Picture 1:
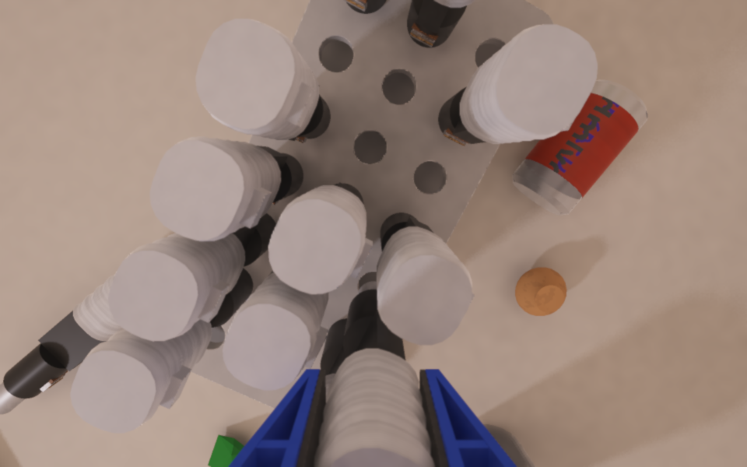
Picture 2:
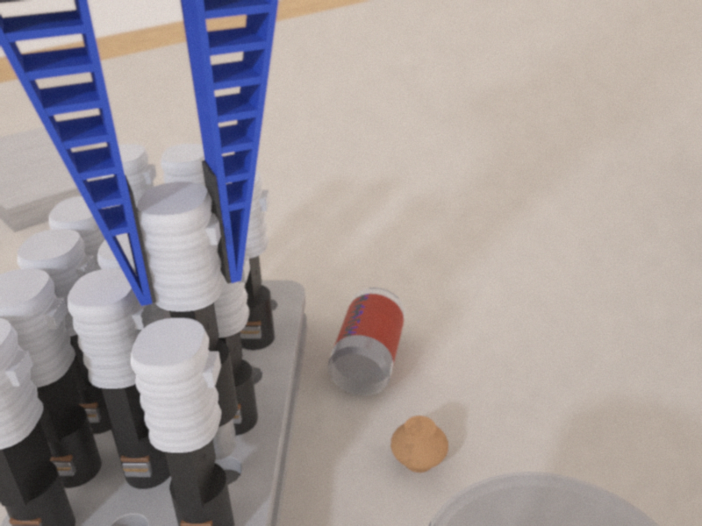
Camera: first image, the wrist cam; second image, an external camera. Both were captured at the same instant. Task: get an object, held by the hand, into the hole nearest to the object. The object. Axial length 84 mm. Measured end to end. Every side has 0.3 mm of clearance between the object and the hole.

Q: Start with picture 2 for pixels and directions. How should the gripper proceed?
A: It's lined up and straight, so push it straight in.
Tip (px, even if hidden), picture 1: (373, 296)
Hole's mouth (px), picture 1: (373, 286)
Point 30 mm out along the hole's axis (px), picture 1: (373, 318)
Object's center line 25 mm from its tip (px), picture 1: (373, 326)
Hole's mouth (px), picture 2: (223, 470)
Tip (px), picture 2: (218, 446)
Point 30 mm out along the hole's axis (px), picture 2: (210, 399)
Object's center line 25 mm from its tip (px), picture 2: (207, 384)
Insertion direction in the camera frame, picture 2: [0.02, 0.85, 0.53]
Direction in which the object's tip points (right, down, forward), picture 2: [0.03, 0.85, 0.53]
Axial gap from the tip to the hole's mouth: 10.6 mm
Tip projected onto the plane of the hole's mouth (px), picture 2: (223, 470)
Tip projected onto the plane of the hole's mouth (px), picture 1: (373, 286)
